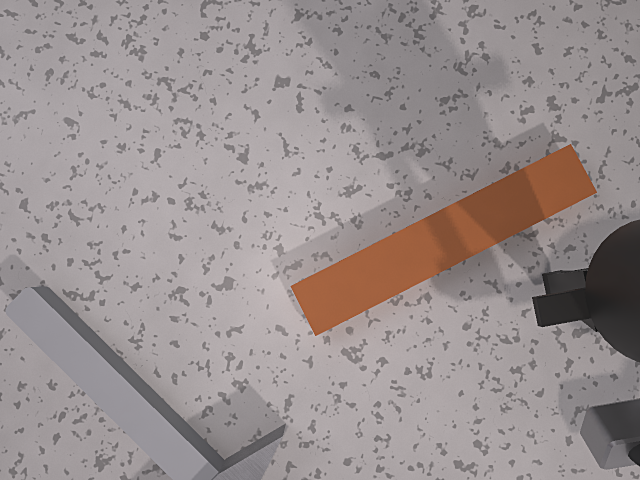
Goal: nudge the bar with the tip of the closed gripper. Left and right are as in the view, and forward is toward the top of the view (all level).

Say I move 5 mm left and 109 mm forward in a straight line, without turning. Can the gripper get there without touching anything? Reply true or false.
false
